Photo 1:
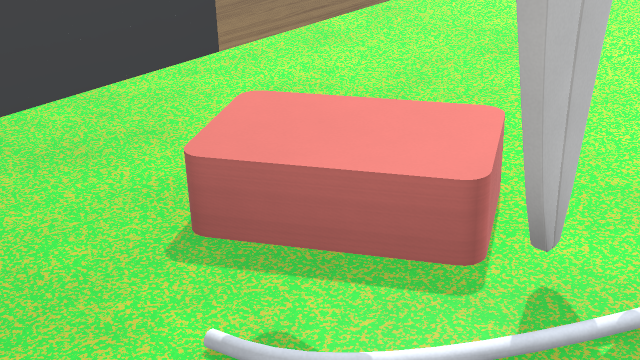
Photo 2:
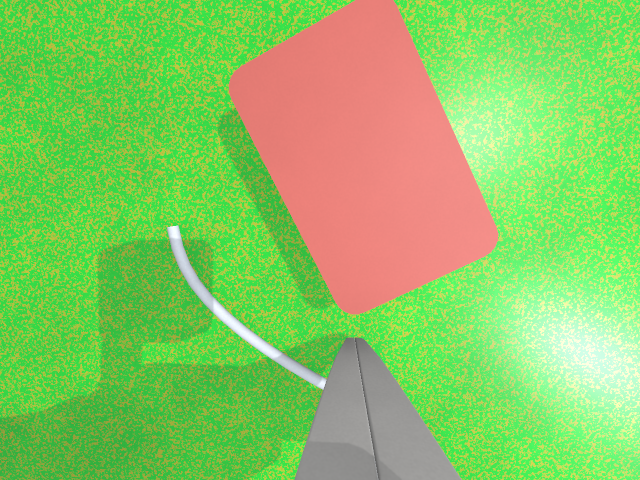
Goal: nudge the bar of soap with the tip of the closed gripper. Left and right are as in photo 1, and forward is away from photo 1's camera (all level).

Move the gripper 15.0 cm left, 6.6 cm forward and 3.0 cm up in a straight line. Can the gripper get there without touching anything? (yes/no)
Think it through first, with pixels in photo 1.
Path of the gripper's tip: (544, 246) to (45, 79)
Height above the table: 1.1 cm to 4.1 cm
After 1.8 cm, a finger hits the bar of soap at (483, 176).
Answer: no
